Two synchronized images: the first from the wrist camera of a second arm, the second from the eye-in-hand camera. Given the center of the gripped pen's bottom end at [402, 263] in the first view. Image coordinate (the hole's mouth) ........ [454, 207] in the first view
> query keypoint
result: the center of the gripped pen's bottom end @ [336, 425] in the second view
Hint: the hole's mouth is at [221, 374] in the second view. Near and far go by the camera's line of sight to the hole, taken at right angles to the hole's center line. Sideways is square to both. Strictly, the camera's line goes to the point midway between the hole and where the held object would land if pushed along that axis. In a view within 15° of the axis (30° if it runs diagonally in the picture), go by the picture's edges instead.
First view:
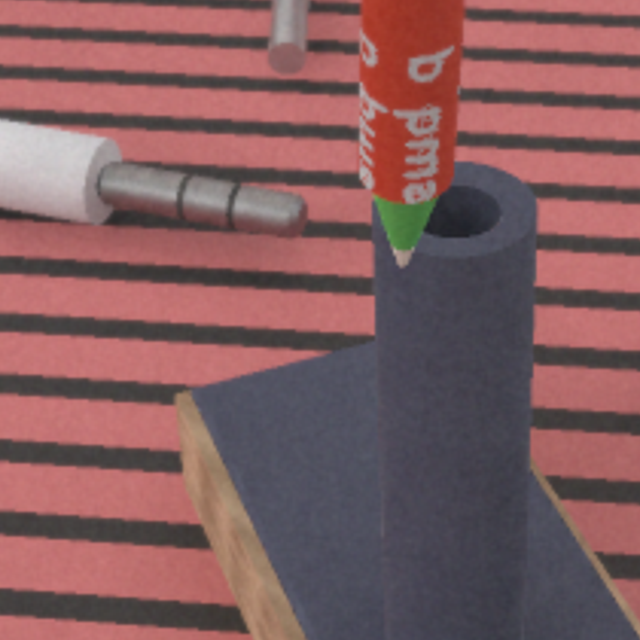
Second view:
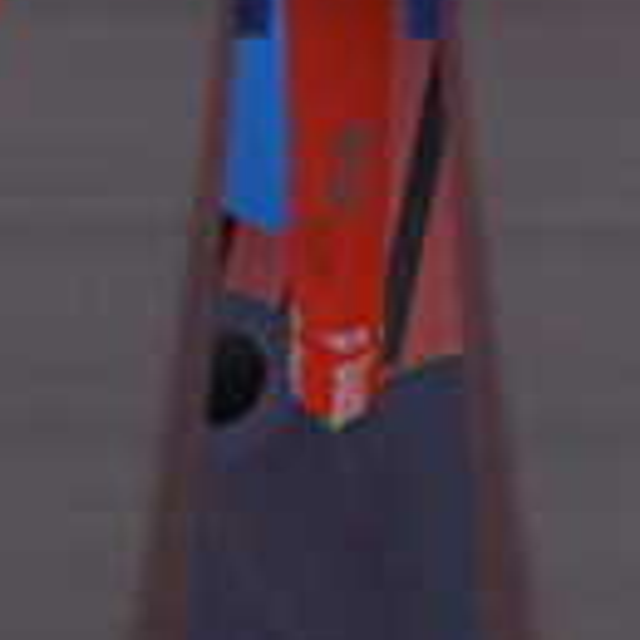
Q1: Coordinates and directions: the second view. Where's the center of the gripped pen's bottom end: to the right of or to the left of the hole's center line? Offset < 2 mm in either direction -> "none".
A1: right
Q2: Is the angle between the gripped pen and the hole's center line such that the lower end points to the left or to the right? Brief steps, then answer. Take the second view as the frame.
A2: Lower end at [336, 425]
50 mm back along its center line: [338, 106]
If it were straight, that would be at [200, 126]
The difference has a component of 131.0 px to the right
At about 15.61 px/mm, that's 131.0 / 15.61 = 8.4 mm
Its upper end leans asin(8.4 / 50) = 10° that way, so its lower end points to the left
=> left
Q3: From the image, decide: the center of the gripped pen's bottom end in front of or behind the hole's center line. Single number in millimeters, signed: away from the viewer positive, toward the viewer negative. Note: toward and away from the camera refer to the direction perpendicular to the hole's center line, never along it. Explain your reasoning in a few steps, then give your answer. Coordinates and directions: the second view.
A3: The second view: lower end at [336, 425], hole at [221, 374]
The first view: lower end at [402, 263], hole at [454, 207]
Let g be the gap along the axis, d the offset away from the second view's camera, and s the offset to the right in the second view
s ≈ 6.5 mm
In the second view it looks -8.3 mm out along the axis: 0.42 g + 0.91 d - 0.04 s = -8.3
In the first view it looks -4.3 mm out along the axis: 0.82 g + 0.35 d - 0.46 s = -4.3
Solving: g = 2.7 mm, d = -10.1 mm
=> -10.1
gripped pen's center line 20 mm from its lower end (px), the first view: [410, 71]
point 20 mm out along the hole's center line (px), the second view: [167, 271]
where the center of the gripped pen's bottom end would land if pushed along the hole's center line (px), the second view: [341, 438]
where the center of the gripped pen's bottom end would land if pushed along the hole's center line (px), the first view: [403, 291]
